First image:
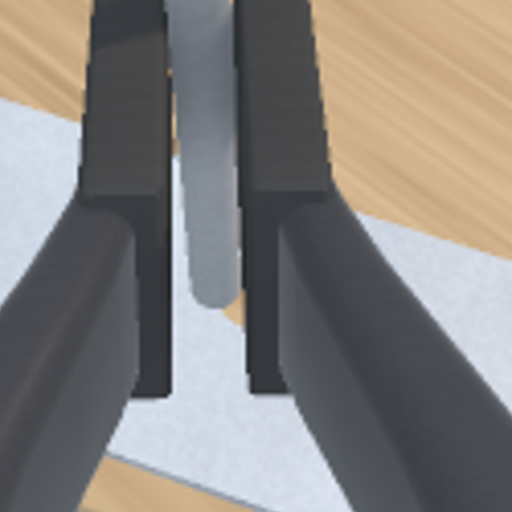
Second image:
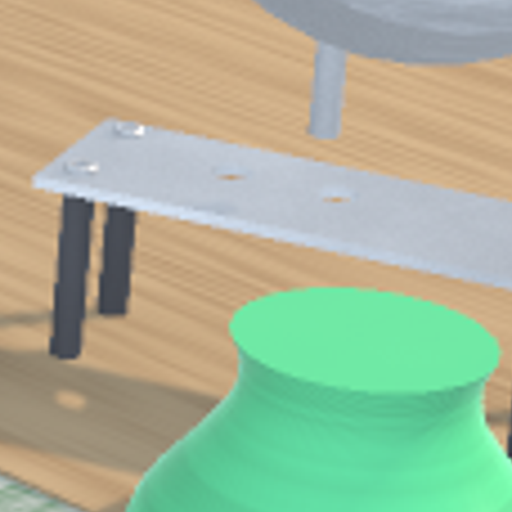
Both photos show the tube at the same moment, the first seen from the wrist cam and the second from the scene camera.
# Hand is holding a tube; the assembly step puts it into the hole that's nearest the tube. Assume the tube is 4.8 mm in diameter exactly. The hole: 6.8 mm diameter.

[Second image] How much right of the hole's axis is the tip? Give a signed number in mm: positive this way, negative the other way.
-3.2
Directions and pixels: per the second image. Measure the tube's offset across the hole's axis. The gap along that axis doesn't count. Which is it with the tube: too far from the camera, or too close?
Too close to the camera, 3.9 mm.
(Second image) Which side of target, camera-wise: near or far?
Near.
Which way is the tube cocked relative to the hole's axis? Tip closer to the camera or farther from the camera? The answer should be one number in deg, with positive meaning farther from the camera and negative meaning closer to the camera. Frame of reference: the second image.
+0.2
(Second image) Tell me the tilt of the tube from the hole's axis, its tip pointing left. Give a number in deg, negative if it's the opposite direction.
-0.6
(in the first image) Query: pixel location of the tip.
(215, 284)
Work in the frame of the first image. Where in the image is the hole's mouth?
(251, 295)
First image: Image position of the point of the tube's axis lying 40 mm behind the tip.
(202, 61)
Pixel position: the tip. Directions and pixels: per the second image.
(324, 133)
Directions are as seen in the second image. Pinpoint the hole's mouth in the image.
(338, 194)
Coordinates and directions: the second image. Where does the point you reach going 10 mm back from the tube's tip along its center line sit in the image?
(329, 71)
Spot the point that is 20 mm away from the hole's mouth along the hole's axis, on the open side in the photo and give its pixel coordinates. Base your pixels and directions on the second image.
(352, 70)
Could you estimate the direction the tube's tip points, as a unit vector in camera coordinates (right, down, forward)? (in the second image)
[-0.07, 0.93, 0.35]
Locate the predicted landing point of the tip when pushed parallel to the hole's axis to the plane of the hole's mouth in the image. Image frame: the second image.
(316, 200)
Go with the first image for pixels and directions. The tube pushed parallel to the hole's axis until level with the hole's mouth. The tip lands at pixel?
(217, 331)
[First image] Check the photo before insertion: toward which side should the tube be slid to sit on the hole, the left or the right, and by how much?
The right, 3.4 mm
